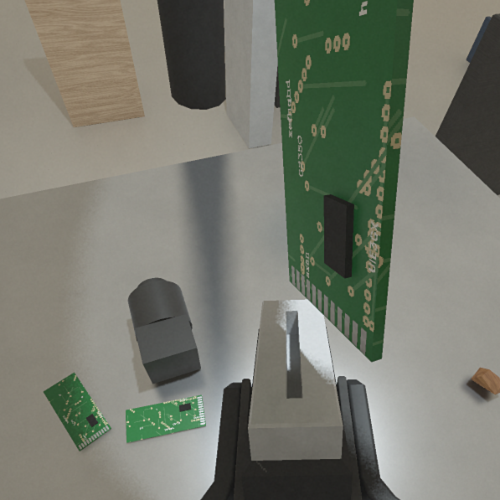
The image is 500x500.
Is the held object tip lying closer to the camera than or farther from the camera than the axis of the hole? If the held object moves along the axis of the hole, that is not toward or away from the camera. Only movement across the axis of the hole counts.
closer

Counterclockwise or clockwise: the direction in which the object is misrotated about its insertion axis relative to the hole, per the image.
counterclockwise

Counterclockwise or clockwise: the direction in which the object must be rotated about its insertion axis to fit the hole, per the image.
clockwise

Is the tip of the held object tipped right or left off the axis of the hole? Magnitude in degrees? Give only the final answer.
right, 1°

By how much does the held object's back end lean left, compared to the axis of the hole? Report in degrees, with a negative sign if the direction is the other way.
+1

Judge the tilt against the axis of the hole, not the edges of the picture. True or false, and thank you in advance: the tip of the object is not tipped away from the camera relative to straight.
False

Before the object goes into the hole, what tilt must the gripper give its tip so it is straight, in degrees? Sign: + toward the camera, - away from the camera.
+2°

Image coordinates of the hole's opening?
(293, 347)

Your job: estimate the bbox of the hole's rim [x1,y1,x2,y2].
[286, 310, 302, 398]

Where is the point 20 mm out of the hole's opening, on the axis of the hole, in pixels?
(289, 243)

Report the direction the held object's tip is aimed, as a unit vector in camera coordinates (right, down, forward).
[0.05, 0.87, 0.49]

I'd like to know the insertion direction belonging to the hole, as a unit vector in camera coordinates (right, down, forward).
[0.03, 0.88, 0.47]

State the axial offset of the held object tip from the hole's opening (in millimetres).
10 mm

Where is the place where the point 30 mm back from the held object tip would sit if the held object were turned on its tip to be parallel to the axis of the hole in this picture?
(332, 95)

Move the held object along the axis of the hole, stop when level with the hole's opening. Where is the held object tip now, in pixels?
(326, 368)
